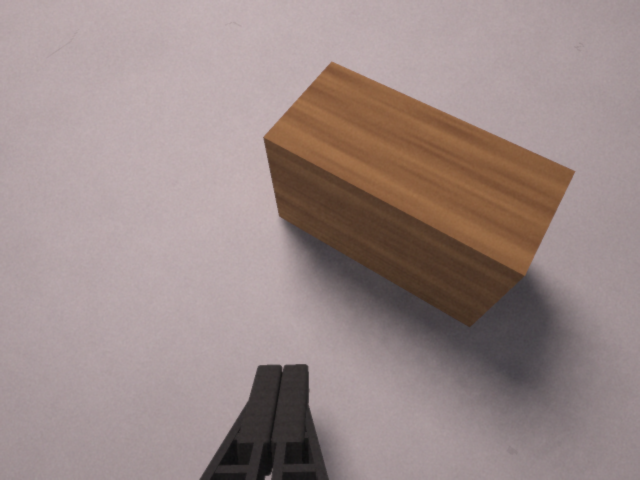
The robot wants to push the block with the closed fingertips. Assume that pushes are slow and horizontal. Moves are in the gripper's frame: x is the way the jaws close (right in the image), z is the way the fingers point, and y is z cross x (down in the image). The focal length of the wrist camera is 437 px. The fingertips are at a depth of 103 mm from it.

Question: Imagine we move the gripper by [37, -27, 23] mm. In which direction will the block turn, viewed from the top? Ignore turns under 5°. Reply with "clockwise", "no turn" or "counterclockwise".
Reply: counterclockwise
